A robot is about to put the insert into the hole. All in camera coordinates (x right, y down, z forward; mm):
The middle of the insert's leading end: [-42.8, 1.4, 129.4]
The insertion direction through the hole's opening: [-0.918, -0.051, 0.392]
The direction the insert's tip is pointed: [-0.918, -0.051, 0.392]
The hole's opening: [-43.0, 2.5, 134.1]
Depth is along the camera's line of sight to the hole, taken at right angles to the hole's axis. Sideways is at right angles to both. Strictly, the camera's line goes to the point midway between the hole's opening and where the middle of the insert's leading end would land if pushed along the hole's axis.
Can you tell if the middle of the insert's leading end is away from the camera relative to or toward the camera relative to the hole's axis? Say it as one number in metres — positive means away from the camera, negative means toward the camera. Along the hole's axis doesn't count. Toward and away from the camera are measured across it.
-0.0044
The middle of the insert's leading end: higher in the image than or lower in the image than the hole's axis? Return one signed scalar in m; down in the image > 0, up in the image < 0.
-0.0009
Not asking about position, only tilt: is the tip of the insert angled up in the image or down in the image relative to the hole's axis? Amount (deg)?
0.0°
